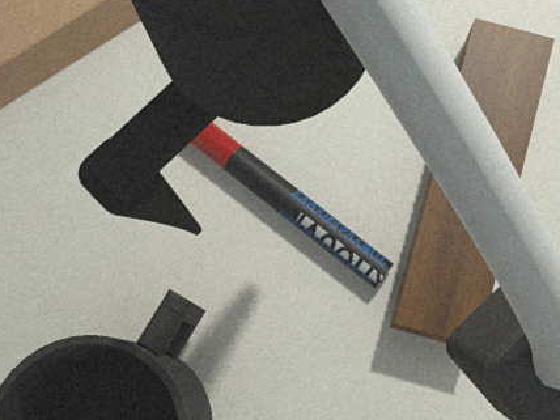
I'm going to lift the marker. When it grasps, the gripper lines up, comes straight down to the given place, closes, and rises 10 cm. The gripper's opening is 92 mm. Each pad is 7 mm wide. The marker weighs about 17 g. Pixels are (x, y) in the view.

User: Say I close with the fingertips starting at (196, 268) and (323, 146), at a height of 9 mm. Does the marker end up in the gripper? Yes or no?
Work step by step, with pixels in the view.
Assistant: Way in: clear.
The fingers overlap it by 7 mm from their tips.
Width at the pads: 15 mm
Once gripped, the pads press on it about 5° from head-on.
Weight: about 17 g
Center of mass: (277, 192), 1 mm horizontally from the middle of where it's gripped
The pads can hold that.
Answer: Yes
